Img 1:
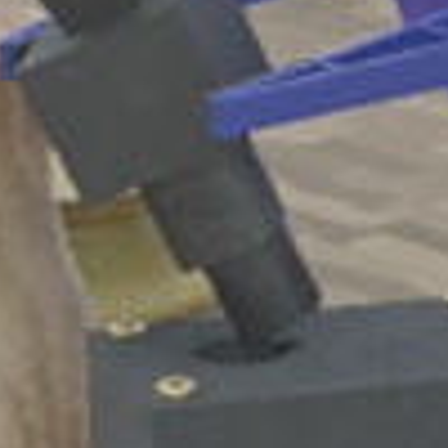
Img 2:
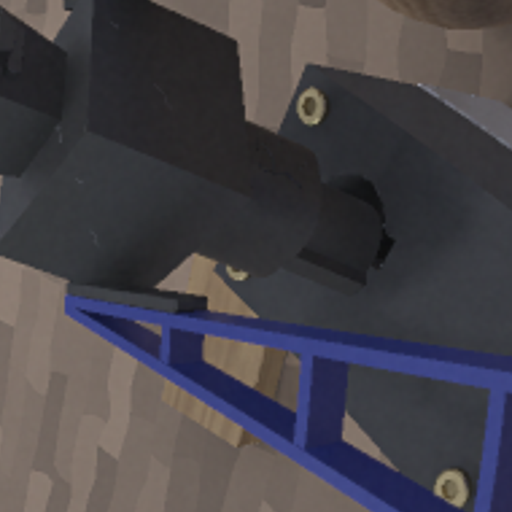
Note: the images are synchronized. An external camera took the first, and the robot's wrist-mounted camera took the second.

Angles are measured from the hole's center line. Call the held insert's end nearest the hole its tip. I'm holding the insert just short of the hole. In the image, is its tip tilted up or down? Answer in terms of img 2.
Down

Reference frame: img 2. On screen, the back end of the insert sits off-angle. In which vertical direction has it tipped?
Up

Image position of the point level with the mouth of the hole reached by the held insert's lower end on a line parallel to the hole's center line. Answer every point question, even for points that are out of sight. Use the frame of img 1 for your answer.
[276, 347]

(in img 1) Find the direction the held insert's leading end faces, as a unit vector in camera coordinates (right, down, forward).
[0.41, 0.80, 0.44]

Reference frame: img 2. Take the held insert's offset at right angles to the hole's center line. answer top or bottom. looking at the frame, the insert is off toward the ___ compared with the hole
bottom

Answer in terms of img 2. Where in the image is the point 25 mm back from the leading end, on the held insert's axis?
[228, 189]

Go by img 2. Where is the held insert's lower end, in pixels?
[355, 244]

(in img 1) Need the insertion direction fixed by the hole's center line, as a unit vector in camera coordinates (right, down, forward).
[-0.01, 0.89, 0.45]

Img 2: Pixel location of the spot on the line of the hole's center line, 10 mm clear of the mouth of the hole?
[310, 219]

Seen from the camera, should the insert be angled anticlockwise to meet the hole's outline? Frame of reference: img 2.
Yes

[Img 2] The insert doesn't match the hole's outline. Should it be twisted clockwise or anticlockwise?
anticlockwise

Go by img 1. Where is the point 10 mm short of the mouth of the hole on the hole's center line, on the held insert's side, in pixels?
[237, 288]

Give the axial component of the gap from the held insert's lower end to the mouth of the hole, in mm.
4.1

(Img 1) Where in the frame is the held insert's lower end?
[275, 322]

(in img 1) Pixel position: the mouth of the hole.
[239, 350]

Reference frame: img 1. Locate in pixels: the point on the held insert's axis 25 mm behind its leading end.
[203, 183]

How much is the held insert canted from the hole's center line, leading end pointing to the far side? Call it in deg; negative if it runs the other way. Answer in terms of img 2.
-17

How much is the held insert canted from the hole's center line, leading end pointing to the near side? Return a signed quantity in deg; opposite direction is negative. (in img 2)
+17

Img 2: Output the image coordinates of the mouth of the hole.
[346, 220]

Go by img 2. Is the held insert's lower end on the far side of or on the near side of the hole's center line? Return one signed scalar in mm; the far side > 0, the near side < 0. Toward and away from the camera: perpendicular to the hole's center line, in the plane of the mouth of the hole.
-4.6

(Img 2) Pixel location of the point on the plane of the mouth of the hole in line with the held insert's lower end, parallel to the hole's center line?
[369, 244]

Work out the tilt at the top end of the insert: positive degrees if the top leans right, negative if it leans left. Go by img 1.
-25°

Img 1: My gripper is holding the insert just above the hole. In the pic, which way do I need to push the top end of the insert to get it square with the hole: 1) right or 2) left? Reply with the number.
1
